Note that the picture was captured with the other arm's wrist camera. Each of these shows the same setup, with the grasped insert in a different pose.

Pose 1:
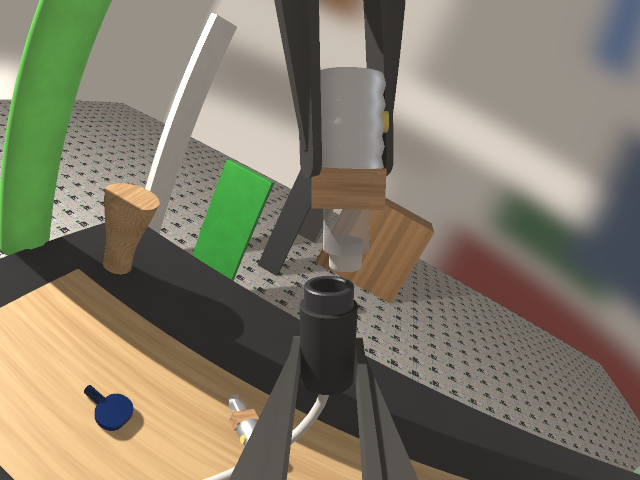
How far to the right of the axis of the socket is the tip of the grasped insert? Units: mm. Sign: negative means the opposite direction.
5.0
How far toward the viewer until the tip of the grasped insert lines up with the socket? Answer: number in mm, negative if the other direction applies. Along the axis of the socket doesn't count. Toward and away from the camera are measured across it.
1.8
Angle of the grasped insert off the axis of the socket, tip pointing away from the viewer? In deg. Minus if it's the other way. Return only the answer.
0

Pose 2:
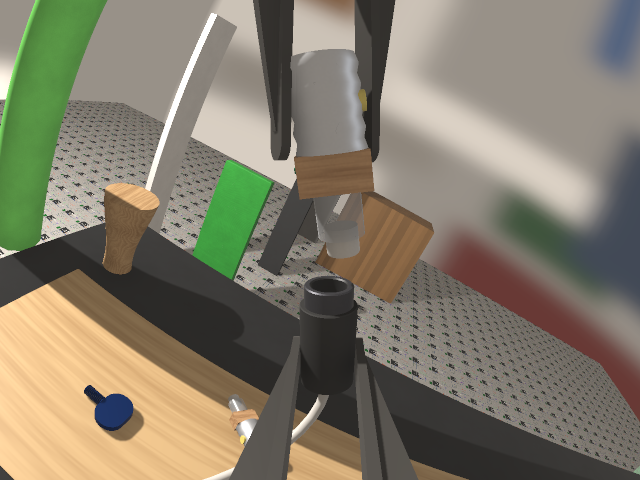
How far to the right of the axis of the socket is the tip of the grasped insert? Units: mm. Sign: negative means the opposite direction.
4.3
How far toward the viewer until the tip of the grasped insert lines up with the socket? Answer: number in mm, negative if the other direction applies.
1.5
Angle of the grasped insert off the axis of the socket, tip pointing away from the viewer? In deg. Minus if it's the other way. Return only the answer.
4

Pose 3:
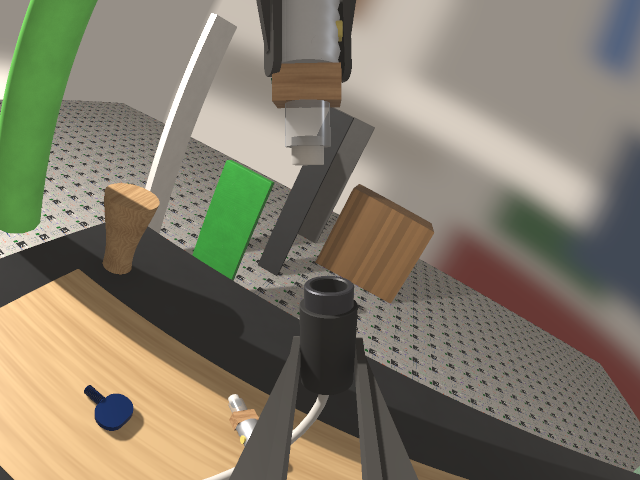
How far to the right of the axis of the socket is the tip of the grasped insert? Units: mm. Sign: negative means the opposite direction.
-7.2
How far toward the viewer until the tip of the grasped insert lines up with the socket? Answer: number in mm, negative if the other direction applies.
9.0
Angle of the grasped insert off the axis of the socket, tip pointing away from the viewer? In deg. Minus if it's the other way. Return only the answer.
-5

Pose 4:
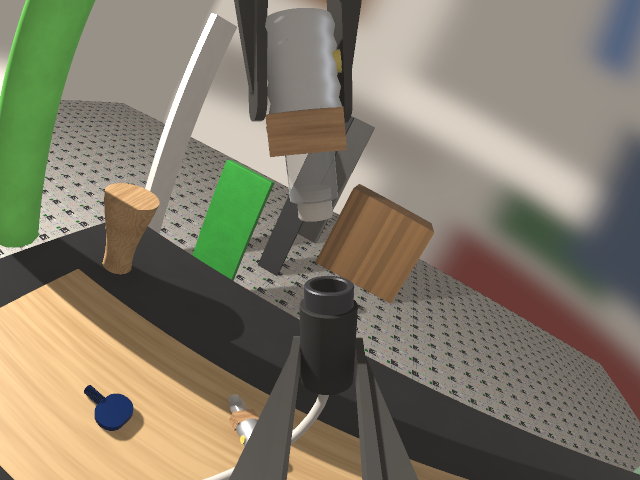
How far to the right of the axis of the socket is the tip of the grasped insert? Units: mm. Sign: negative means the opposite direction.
-4.4
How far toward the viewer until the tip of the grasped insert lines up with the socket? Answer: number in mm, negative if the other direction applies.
0.2
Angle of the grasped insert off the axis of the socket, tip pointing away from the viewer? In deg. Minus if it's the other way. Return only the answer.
3
